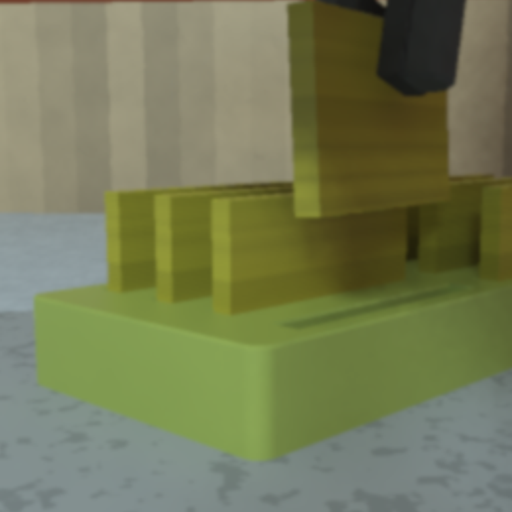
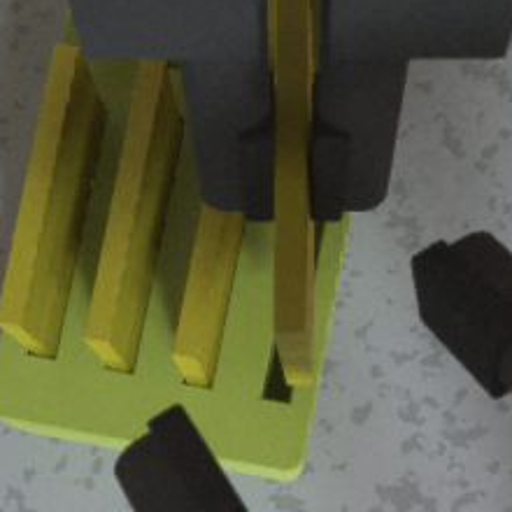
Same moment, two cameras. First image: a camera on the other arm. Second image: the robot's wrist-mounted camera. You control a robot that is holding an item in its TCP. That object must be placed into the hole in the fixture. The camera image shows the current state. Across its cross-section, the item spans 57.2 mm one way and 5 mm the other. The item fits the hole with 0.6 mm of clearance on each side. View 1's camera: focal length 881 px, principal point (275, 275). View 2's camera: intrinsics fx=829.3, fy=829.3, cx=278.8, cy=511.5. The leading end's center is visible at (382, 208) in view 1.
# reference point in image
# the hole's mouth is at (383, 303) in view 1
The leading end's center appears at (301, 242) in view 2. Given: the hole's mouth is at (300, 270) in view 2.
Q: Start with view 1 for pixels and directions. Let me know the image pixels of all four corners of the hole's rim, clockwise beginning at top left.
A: (273, 323), (449, 283), (473, 287), (298, 328)
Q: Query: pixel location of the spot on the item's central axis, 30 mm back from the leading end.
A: (378, 54)
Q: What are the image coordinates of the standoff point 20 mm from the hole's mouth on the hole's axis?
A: (385, 205)
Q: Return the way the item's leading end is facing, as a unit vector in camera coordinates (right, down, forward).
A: [0.04, 0.99, 0.12]
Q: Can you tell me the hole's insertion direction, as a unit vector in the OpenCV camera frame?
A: [0.00, 0.99, 0.16]
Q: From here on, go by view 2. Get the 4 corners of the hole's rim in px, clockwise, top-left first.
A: (311, 141), (338, 146), (289, 401), (261, 396)
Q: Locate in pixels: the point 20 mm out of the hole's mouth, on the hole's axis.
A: (301, 234)
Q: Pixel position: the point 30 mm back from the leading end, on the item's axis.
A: (293, 169)
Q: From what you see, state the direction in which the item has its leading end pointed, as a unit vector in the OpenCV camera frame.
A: [0.07, 0.07, 1.00]
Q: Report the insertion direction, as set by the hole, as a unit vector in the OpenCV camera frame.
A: [0.01, 0.06, 1.00]
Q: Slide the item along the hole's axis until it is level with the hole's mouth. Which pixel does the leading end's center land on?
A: (300, 276)
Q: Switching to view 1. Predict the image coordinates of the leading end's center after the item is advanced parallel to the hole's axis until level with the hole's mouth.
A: (380, 304)
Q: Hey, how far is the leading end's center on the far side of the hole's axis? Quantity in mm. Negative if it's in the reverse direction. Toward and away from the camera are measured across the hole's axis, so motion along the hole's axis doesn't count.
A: -1.2
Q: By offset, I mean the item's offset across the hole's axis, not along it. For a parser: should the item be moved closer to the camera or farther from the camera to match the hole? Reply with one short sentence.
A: It should be moved farther from the camera.
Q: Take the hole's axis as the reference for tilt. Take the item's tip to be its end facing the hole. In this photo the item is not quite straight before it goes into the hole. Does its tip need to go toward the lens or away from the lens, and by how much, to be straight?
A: Away from the lens, 2°
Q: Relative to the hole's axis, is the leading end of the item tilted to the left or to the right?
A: right
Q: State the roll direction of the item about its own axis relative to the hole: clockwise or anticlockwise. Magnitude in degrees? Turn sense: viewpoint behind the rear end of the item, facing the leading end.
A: anticlockwise, 11°
